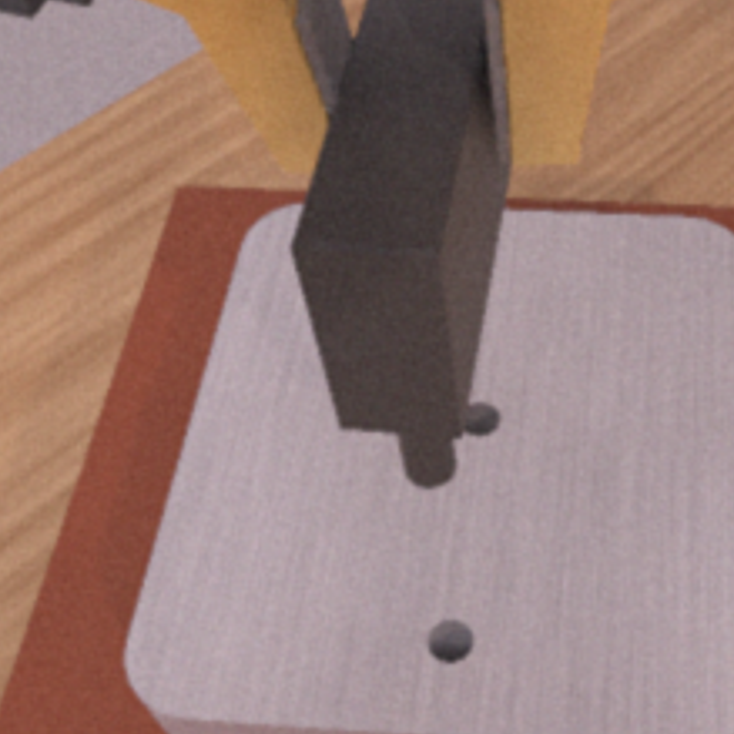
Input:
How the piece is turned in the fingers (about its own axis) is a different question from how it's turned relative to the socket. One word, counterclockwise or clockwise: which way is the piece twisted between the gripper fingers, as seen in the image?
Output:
clockwise
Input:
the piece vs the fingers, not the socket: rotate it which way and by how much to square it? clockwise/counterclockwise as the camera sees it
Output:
counterclockwise, 8°
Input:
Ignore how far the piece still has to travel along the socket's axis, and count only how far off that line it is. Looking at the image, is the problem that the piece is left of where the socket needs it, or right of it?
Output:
It's right of it.
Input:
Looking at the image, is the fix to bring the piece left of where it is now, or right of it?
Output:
The fix is to bring it left.
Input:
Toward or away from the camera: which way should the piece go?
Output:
Toward the camera
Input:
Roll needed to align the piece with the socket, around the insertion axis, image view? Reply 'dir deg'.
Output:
ccw 2
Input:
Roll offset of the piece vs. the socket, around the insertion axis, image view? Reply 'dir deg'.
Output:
cw 2
